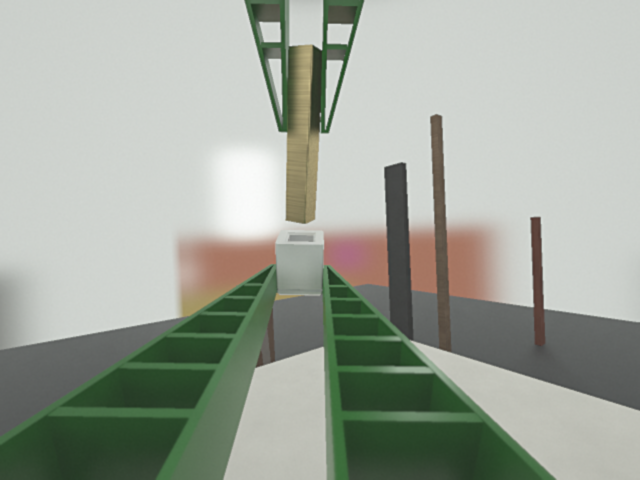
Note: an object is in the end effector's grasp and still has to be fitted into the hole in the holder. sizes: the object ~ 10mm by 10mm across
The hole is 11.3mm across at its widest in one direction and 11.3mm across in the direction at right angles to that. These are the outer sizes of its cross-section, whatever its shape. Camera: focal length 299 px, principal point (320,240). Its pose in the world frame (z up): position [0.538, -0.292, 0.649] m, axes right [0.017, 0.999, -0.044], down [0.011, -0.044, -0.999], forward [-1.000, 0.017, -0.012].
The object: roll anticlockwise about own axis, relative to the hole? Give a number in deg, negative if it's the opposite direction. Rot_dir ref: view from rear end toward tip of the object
-25.5
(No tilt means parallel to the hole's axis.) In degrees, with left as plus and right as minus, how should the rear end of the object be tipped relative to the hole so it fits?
+1.9°
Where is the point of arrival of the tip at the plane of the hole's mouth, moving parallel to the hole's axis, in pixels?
(300,238)
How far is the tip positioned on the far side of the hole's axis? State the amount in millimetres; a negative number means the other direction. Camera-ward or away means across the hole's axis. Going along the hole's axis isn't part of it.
-2.4
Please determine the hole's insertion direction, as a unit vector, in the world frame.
[-0.31, -0.06, -0.95]
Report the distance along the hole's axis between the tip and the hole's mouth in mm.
8.4 mm
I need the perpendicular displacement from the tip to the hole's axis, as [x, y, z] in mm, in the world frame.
[-2.2, 0.1, 0.7]
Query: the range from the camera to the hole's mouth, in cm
13.5 cm
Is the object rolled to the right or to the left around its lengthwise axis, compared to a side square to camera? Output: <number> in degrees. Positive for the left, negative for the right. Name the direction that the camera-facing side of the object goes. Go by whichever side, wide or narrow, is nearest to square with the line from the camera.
28.4
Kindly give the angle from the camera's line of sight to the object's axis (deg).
74.9 deg
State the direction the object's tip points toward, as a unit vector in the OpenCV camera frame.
[-0.05, 0.95, 0.32]
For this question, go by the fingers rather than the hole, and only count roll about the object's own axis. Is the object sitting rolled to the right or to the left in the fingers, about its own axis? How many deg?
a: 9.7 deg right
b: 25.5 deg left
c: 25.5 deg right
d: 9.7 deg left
b
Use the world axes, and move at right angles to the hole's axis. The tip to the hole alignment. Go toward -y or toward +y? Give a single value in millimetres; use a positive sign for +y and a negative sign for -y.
0.1
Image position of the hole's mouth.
(300,236)
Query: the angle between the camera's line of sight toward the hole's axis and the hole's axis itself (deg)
71.9 deg
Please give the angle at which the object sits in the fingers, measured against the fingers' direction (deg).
2.2 deg
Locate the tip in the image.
(300,219)
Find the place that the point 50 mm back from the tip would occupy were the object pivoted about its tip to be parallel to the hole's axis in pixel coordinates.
(300,92)
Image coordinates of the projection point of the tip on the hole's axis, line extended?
(300,218)
